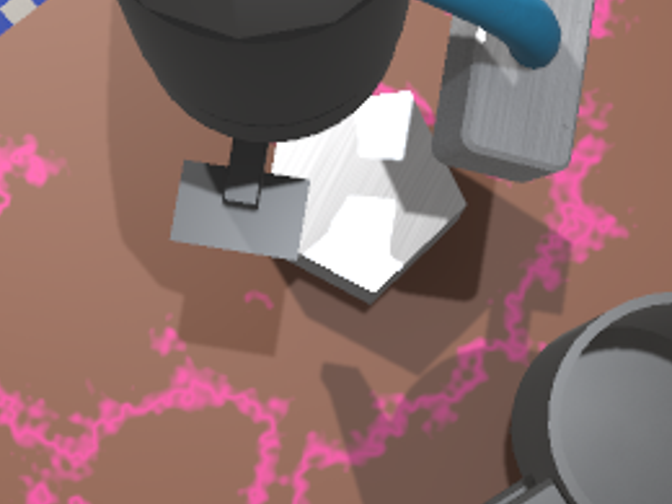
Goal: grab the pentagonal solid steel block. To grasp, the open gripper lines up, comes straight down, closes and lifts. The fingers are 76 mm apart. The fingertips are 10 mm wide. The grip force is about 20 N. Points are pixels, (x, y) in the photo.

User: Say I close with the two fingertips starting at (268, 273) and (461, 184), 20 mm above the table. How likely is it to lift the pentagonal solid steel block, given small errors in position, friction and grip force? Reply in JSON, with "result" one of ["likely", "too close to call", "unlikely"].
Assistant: {"result": "too close to call"}
